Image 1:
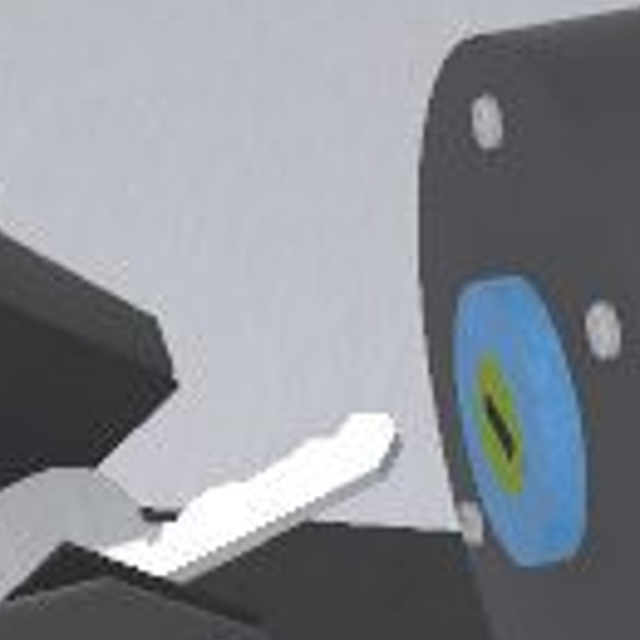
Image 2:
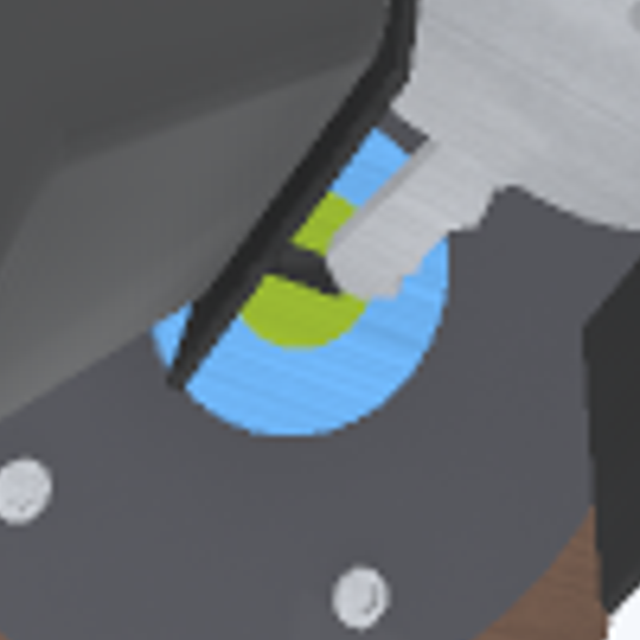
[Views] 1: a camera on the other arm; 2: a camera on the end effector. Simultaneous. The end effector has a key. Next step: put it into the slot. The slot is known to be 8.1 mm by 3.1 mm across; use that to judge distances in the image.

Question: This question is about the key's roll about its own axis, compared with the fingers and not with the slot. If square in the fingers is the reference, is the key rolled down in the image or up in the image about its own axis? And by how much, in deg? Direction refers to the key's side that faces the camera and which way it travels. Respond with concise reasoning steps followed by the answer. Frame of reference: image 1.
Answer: Across its leading end, its midline runs from (392, 421) to (400, 438)
Square in the fingers, that would run from (392, 421) to (400, 438)
So it's rolled about 0°
So: 0 degrees

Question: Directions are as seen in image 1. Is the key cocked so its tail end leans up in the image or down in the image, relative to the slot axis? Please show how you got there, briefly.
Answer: Leading end at (396, 430)
20 mm back along its center line: (207, 525)
If it were straight, that would be at (189, 473)
The difference has a component of 55.4 px down in the image
At about 10.83 px/mm, that's 55.4 / 10.83 = 5.1 mm
Its tail end leans asin(5.1 / 20) = 15° that way, so its leading end points up in the image
So: down

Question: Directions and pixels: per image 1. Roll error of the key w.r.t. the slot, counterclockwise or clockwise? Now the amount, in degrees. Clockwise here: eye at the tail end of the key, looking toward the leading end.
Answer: clockwise, 7 degrees

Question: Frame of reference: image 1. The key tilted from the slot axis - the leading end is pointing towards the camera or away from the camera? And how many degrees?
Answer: towards, 15 degrees
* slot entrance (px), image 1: (499, 427)
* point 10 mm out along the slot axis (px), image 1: (398, 448)
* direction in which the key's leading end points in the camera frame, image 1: [0.90, -0.44, -0.09]
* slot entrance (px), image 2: (304, 266)
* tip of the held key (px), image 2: (354, 279)
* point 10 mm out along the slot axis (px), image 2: (335, 266)
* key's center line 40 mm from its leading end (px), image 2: (600, 57)
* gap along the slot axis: 9.6 mm
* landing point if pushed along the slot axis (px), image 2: (323, 278)
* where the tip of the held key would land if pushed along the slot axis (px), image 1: (492, 410)
